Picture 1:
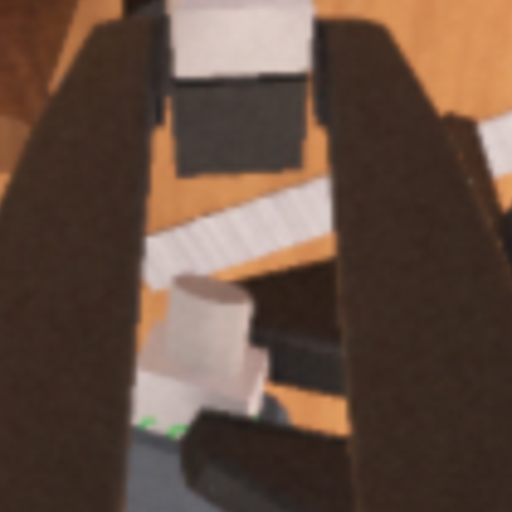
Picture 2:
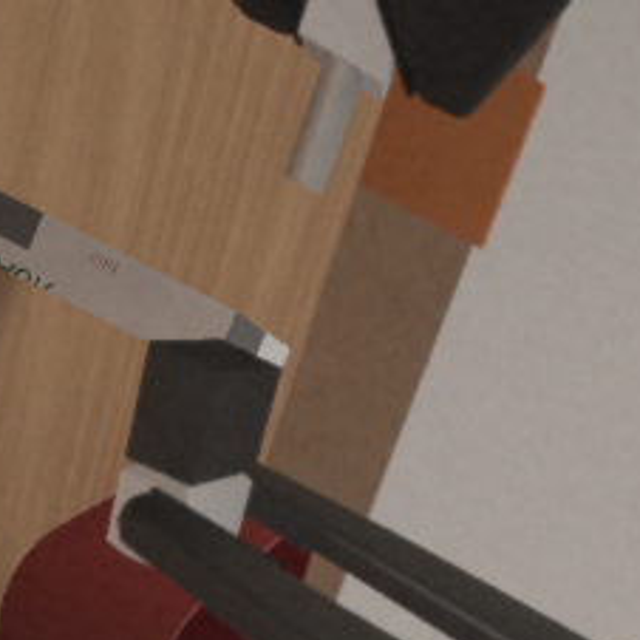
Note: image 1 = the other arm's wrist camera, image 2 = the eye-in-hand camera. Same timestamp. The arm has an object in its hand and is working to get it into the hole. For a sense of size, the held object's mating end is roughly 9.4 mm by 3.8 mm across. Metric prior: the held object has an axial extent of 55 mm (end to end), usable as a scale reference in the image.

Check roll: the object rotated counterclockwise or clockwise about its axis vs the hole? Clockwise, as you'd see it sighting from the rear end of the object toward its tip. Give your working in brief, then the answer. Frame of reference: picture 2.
Across its tip, its midline runs from (284, 176) to (319, 195)
Matched to the hole, that would run from (286, 177) to (318, 194)
So it's rolled about 22° counterclockwise
So: Counterclockwise
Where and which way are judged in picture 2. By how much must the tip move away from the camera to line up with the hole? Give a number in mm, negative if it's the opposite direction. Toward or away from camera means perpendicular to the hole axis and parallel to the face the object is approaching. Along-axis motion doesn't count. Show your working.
Picture 2: tip at (302, 186), hole at (220, 354)
Picture 1: tip at (211, 289), hole at (236, 149)
Let g be the gap along the axis, d the offset away from picture 2's camera, and s the offset to the right in picture 2
s ≈ 3.7 mm
In picture 2 it looks 18.8 mm out along the axis: 0.97 g + 0.22 d = 18.8
In picture 1 it looks -2.4 mm across the axis (right is positive): -0.93 d - 0.36 s = -2.4
Solving: g = 19.1 mm, d = 1.1 mm
So: -1.1
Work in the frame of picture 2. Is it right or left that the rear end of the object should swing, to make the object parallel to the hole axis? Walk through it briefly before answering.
Tip at (302, 186)
10 mm back along its center line: (338, 86)
If it were straight, that would be at (329, 81)
The difference has a component of 9.9 px right
At about 11.4 px/mm, that's 9.9 / 11.4 = 0.9 mm
Its rear end leans asin(0.9 / 10) = 5° that way, so its tip points left
So: Left
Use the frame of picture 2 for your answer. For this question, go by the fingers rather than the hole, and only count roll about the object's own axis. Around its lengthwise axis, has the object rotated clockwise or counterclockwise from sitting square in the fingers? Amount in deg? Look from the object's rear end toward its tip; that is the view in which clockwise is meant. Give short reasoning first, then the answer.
Across its tip, its midline runs from (284, 176) to (319, 195)
Square in the fingers, that would run from (286, 177) to (318, 194)
So it's rolled about 22° counterclockwise
So: Counterclockwise, 22°
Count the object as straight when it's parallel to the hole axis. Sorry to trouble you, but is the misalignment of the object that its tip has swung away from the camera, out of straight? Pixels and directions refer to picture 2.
No
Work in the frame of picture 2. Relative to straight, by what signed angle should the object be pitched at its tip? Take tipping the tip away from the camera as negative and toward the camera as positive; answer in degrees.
-3°
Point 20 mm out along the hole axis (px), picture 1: (233, 275)
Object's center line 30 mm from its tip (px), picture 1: (188, 460)
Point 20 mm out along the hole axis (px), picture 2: (267, 159)
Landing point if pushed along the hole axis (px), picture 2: (256, 364)
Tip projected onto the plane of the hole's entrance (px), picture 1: (212, 168)
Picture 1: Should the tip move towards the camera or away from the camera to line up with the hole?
Away
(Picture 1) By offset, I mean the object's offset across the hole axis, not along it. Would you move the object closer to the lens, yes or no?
No
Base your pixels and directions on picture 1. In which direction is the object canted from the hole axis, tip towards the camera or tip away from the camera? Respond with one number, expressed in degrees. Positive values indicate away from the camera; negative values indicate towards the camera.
3
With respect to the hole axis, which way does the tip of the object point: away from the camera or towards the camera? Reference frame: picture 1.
Away
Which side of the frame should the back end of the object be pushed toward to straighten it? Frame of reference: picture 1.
Right
